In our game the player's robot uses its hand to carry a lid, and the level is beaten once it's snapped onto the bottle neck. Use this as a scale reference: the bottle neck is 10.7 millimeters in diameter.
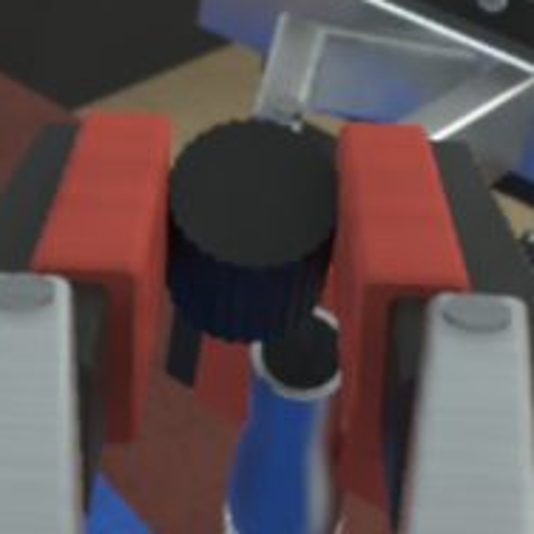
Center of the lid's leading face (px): (245, 270)
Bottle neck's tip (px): (302, 350)
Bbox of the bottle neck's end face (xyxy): [251, 304, 352, 398]
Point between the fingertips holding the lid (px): (252, 190)
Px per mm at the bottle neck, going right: 9.6
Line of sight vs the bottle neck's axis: 25.9 degrees
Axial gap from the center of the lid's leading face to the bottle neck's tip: 17.8 mm
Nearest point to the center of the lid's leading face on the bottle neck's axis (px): (311, 267)
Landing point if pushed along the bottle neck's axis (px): (241, 353)
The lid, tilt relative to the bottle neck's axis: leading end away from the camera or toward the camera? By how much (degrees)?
1.3 degrees toward
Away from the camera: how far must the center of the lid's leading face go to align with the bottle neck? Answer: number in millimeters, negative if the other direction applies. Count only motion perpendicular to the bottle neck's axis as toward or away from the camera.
1.0
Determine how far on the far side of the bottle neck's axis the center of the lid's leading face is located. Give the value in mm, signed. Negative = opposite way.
-1.0
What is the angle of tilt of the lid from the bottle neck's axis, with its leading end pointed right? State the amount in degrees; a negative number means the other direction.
-2.1
